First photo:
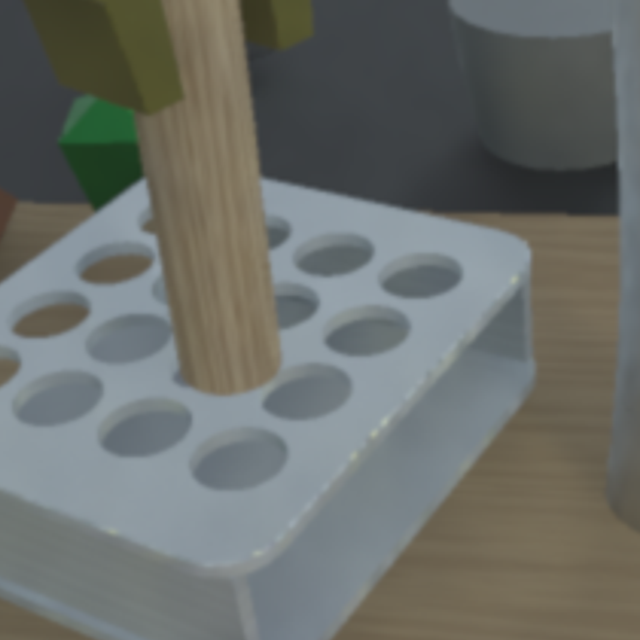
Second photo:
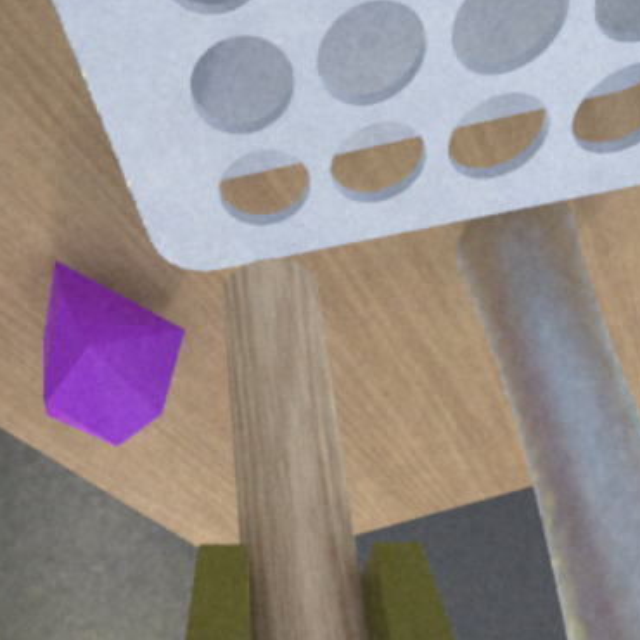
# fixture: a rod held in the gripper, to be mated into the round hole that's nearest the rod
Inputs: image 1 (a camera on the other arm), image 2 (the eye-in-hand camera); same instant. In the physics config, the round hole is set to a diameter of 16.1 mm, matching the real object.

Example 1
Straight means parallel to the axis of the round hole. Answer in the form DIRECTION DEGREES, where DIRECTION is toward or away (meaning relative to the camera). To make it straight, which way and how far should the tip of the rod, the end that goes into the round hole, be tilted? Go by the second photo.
away 3
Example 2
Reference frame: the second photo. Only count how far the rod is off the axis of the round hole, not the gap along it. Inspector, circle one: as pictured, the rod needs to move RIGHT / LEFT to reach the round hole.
Right
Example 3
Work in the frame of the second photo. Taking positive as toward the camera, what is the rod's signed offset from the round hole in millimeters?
-3.5 mm
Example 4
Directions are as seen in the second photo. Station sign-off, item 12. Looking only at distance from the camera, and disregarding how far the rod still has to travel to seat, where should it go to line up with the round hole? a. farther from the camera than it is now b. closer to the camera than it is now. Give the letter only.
b
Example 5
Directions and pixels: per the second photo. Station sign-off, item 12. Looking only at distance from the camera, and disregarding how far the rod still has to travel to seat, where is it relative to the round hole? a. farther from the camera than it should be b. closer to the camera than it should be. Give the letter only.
a
